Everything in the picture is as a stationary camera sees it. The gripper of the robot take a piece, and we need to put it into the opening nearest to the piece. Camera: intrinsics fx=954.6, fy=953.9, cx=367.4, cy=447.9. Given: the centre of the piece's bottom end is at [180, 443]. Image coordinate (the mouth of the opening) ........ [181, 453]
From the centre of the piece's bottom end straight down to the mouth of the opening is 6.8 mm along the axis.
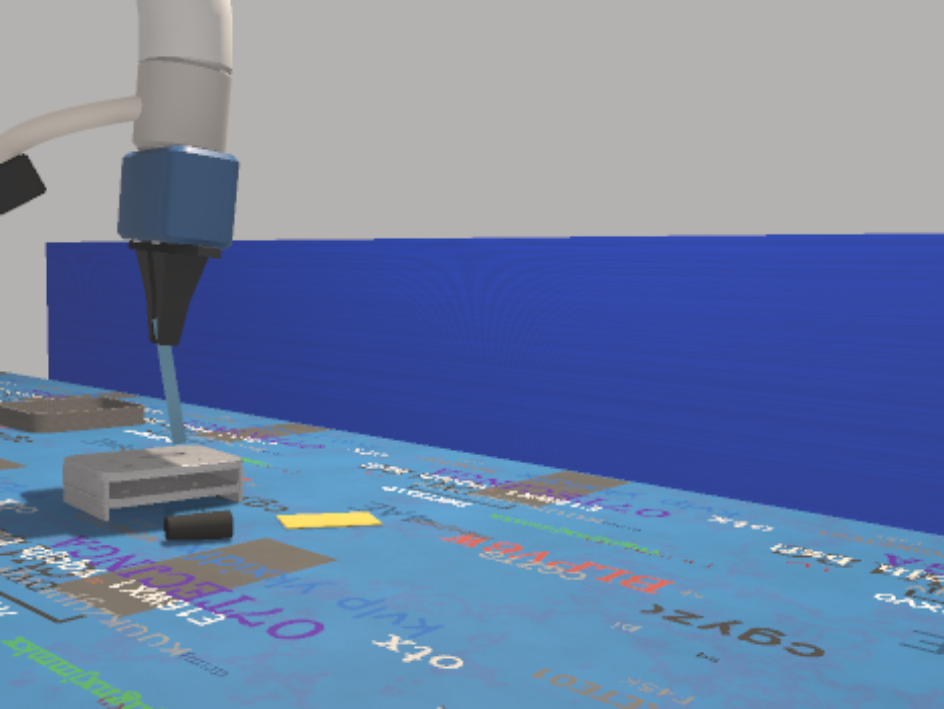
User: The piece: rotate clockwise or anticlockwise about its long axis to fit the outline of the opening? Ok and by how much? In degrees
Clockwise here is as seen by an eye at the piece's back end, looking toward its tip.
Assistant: Can't tell exactly from this view: probably between 16 degrees clockwise and 52 degrees anticlockwise. A closer look or another angle would help.
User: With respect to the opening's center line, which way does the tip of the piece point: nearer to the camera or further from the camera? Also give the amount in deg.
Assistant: Can't tell exactly from this view: somewhere between 9 degrees nearer and 20 degrees further. A closer look or another angle would help.
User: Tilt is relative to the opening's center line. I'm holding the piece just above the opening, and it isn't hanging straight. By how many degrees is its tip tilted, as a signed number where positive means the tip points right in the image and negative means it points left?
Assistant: 9°
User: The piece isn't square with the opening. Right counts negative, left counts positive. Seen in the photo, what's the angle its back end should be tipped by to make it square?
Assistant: -9°
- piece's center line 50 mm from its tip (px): [168, 366]
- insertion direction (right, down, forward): [-0.03, 0.99, 0.17]
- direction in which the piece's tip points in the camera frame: [0.13, 0.98, 0.16]
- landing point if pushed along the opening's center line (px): [180, 453]
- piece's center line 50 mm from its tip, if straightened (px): [180, 366]
